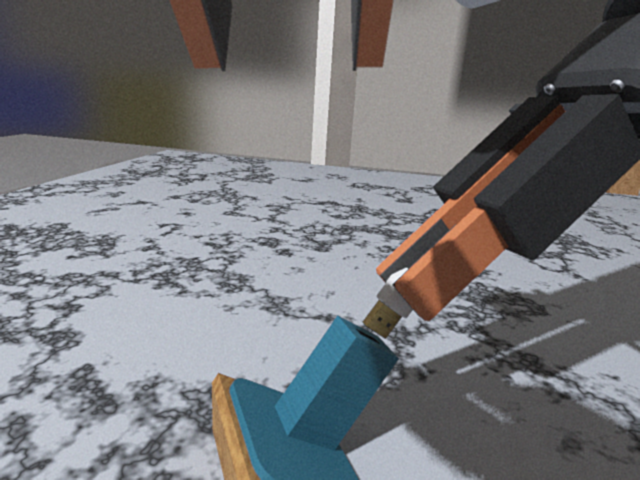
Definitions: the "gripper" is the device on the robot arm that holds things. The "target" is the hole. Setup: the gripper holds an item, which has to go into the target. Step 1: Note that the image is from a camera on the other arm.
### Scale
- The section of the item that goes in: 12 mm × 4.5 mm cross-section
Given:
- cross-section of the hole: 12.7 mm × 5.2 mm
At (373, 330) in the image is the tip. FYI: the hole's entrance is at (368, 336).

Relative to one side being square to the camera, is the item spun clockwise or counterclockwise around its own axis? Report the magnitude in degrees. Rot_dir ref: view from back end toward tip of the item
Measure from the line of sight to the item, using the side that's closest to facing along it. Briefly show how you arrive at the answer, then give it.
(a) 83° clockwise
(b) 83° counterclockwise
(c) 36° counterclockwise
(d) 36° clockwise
Across its tip, its midline runs from (363, 324) to (383, 337)
Square to the camera, that would run from (362, 322) to (385, 339)
So it's rolled about 36° counterclockwise
Answer: c
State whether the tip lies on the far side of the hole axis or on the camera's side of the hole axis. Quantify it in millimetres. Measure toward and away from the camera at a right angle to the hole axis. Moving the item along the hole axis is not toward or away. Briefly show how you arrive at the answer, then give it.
Tip at (373, 330), hole at (368, 336)
Gap along the axis ≈ 3.1 mm
Pushed straight in, it lands at (369, 336)
Its miss has a component of 0.6 px away from the camera
Scale that way ≈ 0.47 px/mm
Offset = 0.6 / 0.47 = 1.3 mm
Answer: Far side, 1.3 mm
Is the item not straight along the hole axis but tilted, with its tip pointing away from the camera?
No
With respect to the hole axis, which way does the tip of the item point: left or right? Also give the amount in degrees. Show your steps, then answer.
Tip at (373, 330)
10 mm back along its center line: (387, 311)
If it were straight, that would be at (387, 311)
The difference has a component of 0.7 px right
At about 2.44 px/mm, that's 0.7 / 2.44 = 0.3 mm
Its back end leans asin(0.3 / 10) = 2° that way, so its tip points left
Answer: Left, 2°
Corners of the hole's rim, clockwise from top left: (354, 328), (375, 338), (381, 345), (360, 334)
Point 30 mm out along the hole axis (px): (409, 278)
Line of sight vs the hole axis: 79°
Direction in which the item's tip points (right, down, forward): [-0.60, 0.80, 0.00]
